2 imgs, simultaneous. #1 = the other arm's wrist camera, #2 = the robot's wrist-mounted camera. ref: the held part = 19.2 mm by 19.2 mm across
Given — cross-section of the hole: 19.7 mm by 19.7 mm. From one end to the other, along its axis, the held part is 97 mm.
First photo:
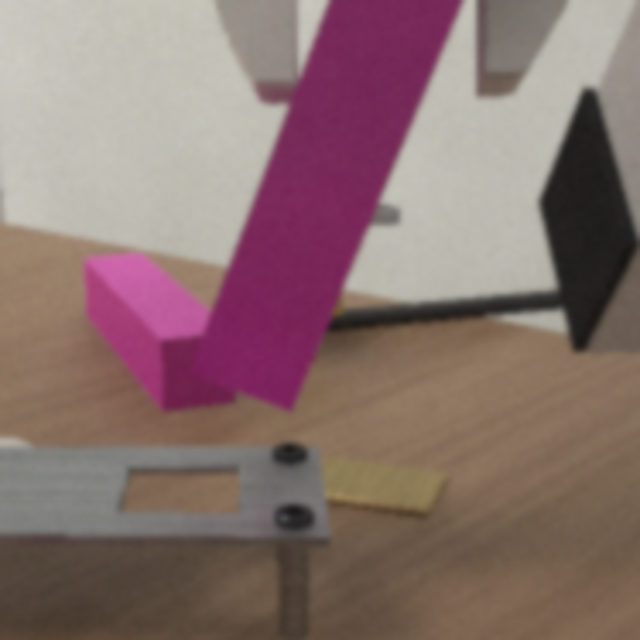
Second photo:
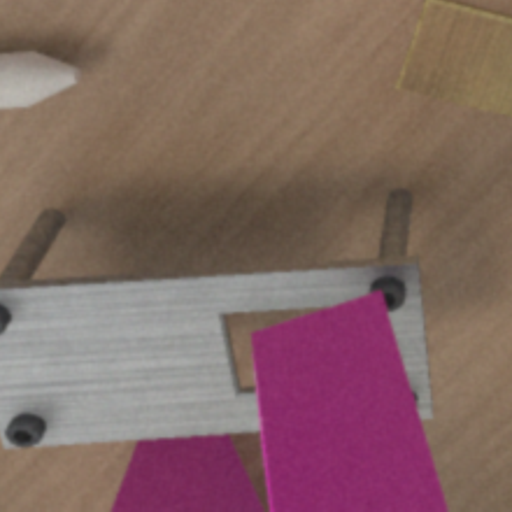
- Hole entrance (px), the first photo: (181, 487)
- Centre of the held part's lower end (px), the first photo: (243, 376)
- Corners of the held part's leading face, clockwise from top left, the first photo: (199, 343), (295, 378), (291, 412), (187, 373)
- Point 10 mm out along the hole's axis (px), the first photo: (180, 433)
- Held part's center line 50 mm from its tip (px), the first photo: (349, 108)
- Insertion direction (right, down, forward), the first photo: [0.05, 0.94, 0.34]
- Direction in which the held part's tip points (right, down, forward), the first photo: [-0.30, 0.88, 0.37]
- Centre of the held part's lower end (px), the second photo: (320, 358)
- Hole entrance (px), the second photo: (286, 353)
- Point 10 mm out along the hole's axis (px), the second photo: (272, 410)
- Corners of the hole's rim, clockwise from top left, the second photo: (221, 315), (337, 307), (348, 388), (238, 396)
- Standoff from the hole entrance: 14.5 mm
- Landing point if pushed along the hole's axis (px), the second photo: (337, 277)
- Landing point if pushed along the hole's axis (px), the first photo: (244, 450)

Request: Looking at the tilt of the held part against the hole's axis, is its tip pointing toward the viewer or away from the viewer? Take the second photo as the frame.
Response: Away

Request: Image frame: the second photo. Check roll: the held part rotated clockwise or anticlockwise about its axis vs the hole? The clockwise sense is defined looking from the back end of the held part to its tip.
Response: Clockwise

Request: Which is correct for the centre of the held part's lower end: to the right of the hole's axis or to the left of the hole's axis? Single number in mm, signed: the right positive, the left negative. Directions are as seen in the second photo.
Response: +5.6

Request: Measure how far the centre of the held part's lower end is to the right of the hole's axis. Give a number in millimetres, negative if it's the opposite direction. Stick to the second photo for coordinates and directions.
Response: +5.6

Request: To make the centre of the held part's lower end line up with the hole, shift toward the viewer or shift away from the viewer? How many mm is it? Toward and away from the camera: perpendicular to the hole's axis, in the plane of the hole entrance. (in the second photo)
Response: Away, 19.1 mm

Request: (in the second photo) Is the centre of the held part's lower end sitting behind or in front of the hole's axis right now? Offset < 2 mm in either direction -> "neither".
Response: In front

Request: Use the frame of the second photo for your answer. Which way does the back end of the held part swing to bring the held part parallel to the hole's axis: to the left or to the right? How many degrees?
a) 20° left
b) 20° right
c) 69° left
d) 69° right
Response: a

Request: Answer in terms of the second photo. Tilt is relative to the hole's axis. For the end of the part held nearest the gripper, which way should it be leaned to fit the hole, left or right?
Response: left

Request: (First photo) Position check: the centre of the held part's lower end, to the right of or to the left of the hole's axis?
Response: Right

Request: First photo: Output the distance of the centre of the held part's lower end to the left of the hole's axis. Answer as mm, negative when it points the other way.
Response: -11.3
